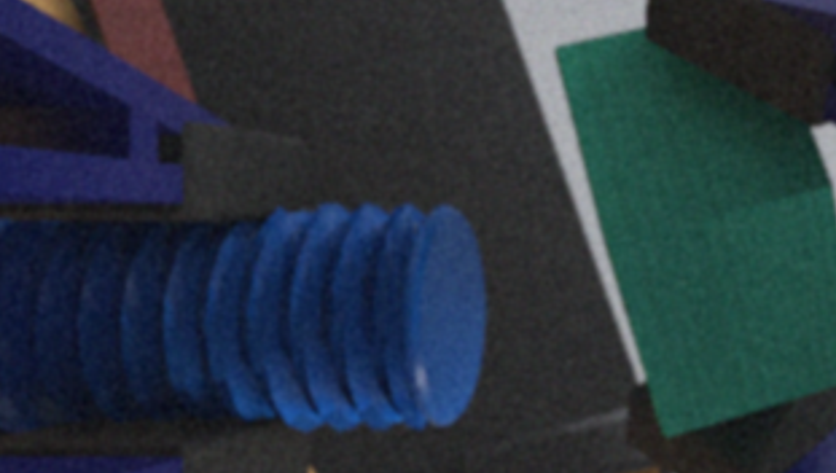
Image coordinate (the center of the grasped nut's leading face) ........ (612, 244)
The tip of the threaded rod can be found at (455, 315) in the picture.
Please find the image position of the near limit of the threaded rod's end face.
(420, 319)
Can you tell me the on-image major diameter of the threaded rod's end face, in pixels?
205 px
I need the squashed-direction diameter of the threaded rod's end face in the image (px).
64 px
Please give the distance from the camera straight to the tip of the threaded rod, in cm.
11.0 cm
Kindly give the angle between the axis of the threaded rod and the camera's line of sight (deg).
73°
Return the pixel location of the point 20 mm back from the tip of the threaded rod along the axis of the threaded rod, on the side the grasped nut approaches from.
(684, 314)
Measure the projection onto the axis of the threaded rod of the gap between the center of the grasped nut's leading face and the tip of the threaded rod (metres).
0.0142 m
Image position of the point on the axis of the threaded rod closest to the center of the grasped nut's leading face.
(619, 314)
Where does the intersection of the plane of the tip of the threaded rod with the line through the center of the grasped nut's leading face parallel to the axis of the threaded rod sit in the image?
(442, 244)
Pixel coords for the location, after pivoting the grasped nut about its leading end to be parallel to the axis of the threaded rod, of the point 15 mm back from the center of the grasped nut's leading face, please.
(786, 244)
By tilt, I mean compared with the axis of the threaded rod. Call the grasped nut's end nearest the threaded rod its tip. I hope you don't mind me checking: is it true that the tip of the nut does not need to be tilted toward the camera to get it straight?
Yes
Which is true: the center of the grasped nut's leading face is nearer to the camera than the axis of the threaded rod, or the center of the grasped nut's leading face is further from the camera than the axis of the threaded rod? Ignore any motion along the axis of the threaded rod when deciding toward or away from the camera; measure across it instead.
Nearer
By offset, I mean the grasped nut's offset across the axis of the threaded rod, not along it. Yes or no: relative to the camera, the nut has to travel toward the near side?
No
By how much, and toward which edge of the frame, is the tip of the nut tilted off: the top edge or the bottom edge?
16° toward the bottom edge
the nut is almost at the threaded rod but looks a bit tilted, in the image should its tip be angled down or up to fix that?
its tip should be angled up.
